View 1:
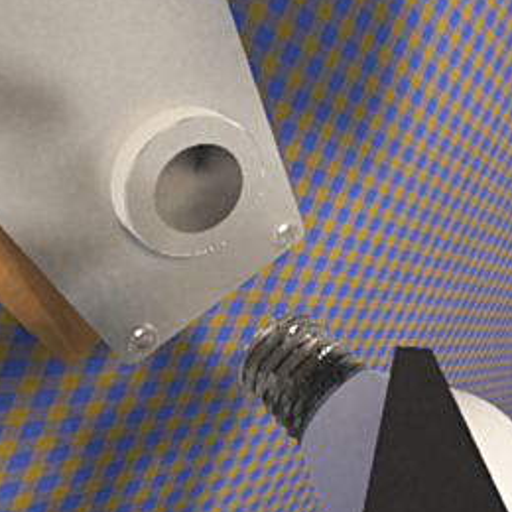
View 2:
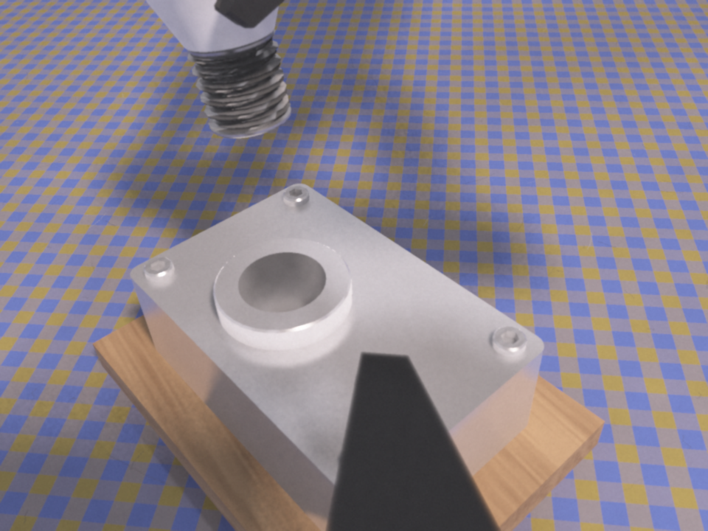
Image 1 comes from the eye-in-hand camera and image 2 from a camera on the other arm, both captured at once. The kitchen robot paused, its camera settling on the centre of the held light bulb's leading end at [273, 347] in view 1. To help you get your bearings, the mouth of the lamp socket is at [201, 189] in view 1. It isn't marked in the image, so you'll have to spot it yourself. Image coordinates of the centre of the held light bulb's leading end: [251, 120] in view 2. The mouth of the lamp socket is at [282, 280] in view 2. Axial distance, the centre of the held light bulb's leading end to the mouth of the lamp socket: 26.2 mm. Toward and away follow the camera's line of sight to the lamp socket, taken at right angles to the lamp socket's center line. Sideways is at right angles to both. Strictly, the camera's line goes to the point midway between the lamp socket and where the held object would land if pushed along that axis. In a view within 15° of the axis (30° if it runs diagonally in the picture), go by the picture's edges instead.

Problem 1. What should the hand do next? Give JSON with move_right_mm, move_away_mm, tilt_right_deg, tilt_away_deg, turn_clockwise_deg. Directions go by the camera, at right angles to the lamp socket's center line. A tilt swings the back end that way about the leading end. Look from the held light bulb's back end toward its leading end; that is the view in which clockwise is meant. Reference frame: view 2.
{"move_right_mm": 1.1, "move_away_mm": -19.1, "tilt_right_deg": 5, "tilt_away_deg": -7, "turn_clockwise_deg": 0}
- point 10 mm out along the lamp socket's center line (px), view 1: [231, 211]
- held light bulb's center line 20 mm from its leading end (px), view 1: [354, 423]
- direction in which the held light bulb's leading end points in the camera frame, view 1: [-0.73, -0.54, 0.42]
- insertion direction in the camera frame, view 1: [-0.71, -0.45, 0.54]
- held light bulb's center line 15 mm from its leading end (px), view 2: [231, 45]
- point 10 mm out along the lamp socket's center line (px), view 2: [276, 243]
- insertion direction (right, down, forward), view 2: [0.04, 0.75, 0.67]
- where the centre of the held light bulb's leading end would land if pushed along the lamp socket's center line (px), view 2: [268, 224]
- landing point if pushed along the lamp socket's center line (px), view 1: [196, 277]
